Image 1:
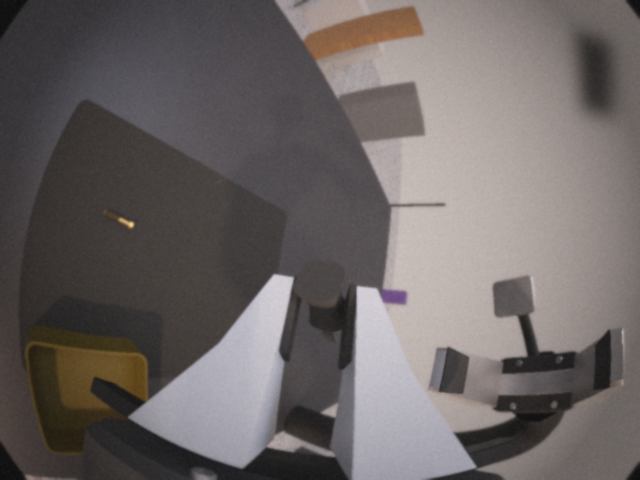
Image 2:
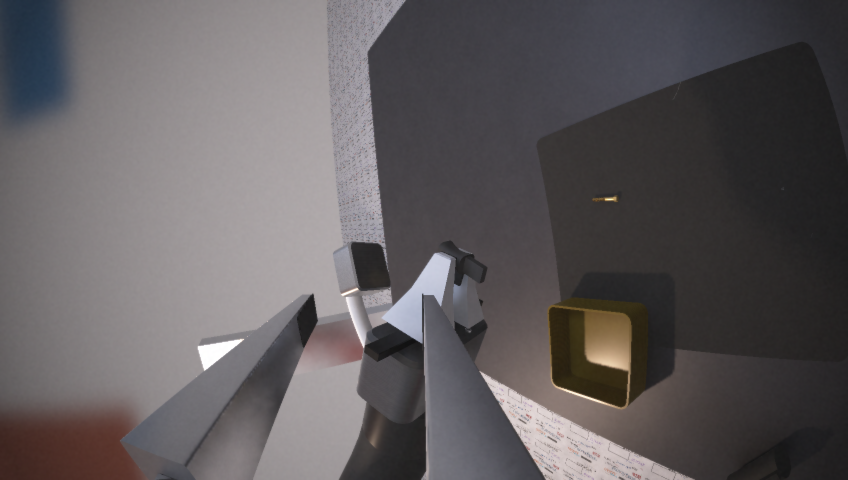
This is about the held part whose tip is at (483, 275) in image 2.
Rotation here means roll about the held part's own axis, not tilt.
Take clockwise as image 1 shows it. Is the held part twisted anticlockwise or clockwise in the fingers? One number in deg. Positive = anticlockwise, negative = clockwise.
-11

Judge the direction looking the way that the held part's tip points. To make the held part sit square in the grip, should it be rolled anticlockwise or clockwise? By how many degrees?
11 degrees anticlockwise
